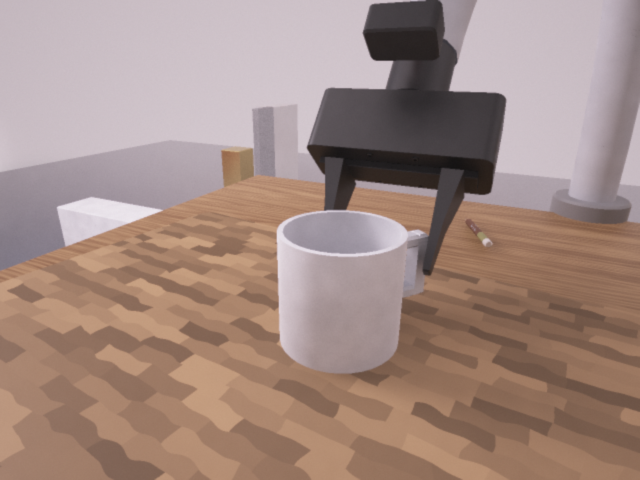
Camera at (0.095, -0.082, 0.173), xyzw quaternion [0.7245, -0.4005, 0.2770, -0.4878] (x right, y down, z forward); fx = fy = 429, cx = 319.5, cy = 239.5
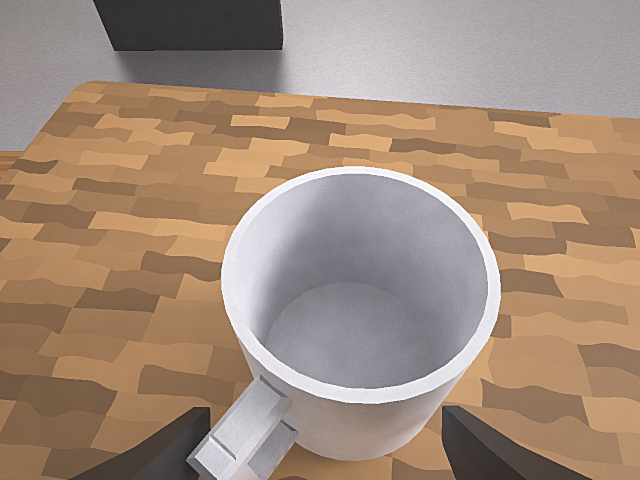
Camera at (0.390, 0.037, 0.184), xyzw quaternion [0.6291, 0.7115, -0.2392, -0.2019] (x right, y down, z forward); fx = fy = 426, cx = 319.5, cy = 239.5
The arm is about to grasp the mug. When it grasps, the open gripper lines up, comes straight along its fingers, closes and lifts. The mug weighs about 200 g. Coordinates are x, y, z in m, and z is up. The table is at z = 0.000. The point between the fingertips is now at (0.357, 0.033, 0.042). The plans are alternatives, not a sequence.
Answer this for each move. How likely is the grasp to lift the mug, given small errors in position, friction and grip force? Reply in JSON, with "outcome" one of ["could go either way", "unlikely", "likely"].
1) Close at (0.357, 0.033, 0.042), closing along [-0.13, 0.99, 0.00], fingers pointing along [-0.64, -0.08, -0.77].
{"outcome": "could go either way"}
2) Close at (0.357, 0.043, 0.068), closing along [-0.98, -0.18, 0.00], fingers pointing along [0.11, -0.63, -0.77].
{"outcome": "likely"}
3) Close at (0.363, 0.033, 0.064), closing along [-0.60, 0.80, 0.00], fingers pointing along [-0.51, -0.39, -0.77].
{"outcome": "unlikely"}
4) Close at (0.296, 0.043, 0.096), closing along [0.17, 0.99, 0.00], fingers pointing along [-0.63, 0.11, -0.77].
{"outcome": "unlikely"}
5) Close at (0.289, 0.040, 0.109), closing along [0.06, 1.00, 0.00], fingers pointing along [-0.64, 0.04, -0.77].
{"outcome": "unlikely"}
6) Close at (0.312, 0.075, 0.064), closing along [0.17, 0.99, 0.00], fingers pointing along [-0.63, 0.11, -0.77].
{"outcome": "likely"}
